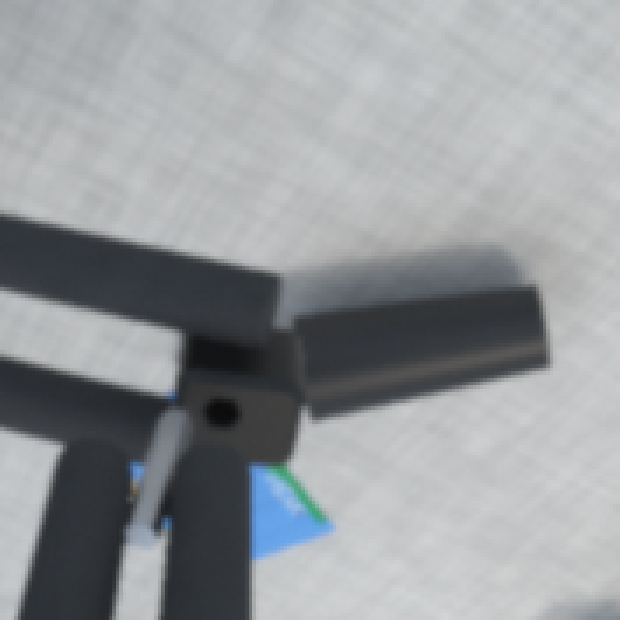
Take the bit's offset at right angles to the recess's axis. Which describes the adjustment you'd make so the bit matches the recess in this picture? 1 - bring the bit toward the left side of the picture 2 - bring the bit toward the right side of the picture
2
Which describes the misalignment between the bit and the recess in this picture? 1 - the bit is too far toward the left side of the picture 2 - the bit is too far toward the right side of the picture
1
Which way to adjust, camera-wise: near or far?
Far.
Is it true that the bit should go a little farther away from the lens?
Yes
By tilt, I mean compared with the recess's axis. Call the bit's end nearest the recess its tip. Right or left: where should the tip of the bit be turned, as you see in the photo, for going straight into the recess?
left
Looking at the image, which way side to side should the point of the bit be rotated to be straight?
Left
